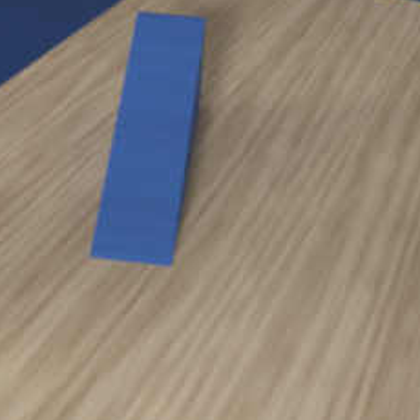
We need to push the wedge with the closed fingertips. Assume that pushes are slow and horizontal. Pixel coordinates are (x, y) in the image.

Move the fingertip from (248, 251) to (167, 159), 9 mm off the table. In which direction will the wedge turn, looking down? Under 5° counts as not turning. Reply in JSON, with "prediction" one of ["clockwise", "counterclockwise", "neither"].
{"prediction": "clockwise"}
